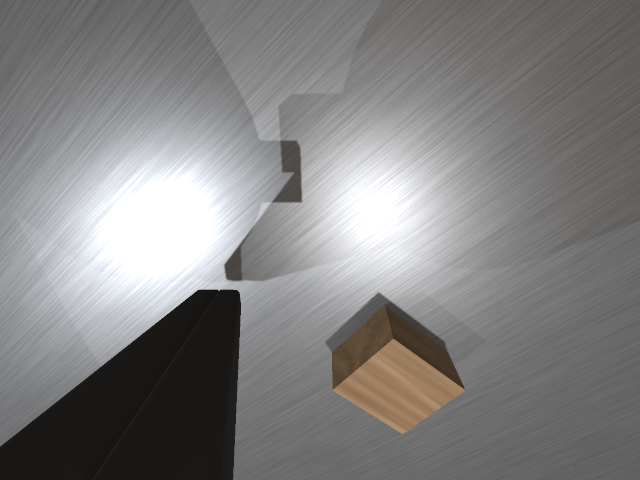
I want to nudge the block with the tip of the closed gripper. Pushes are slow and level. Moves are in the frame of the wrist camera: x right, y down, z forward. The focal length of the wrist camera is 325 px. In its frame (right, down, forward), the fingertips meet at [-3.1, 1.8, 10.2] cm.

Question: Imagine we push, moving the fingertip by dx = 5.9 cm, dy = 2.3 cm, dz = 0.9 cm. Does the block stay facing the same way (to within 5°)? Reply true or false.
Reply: false

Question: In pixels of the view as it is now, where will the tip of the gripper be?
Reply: [402, 360]

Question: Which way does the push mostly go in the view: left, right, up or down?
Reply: right

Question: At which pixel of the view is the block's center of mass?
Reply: [393, 369]
